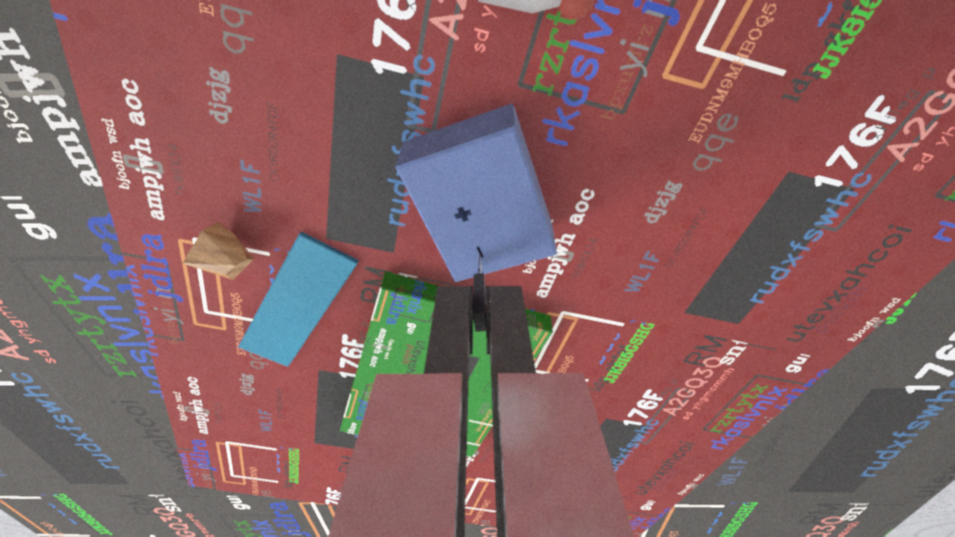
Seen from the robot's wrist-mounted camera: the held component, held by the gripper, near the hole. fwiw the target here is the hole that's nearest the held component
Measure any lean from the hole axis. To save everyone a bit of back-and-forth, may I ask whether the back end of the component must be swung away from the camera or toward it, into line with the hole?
Away
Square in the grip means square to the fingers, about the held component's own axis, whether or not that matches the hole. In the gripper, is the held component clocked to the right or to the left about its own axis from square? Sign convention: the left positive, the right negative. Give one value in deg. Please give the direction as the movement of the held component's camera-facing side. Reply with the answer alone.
5
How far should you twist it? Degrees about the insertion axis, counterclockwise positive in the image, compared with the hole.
+15
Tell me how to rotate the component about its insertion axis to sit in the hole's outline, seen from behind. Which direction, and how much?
Counterclockwise, 15 degrees
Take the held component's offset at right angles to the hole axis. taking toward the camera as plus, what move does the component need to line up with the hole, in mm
+4.3 mm
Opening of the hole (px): (480, 252)
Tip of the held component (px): (479, 260)
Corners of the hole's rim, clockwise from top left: (476, 247), (479, 246), (484, 257), (481, 258)
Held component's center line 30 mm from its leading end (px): (479, 306)
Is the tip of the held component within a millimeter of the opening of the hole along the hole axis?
Yes
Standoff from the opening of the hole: 0.03 cm
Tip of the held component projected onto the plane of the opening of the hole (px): (479, 260)
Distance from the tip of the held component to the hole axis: 0.43 cm
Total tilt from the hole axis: 3 degrees
